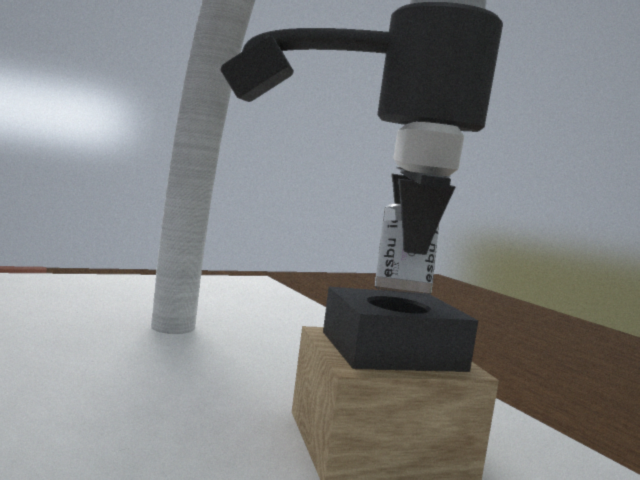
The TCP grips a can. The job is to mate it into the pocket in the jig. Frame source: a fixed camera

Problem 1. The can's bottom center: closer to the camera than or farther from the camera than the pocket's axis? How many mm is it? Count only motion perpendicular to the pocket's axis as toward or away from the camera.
Can't tell exactly from this view: somewhere between 1.0 mm closer and 13.0 mm farther. I'd look again from closer, or from another side.

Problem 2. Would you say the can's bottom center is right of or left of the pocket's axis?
Right

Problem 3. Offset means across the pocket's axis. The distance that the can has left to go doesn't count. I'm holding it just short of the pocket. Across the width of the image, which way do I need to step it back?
To the left.

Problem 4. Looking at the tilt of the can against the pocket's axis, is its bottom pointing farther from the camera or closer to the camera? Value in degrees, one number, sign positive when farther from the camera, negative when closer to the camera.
-10

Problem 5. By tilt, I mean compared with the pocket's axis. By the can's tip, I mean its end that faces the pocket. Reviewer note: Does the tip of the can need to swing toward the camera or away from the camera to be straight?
The tip needs to swing 10° away from the camera.

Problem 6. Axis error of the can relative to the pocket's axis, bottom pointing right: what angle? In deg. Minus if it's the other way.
2

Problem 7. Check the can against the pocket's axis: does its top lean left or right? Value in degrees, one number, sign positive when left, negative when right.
2

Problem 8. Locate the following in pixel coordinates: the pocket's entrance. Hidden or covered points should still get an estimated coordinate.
(398, 304)

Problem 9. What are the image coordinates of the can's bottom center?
(402, 292)

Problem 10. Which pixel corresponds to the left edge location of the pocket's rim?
(369, 299)

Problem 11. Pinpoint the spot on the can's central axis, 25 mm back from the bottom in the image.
(406, 256)

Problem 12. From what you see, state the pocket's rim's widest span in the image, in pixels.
60 px

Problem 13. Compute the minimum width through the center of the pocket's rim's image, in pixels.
13 px

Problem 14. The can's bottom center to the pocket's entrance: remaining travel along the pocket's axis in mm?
7.9 mm

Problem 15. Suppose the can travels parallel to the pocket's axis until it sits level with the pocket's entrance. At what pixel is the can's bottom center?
(400, 303)
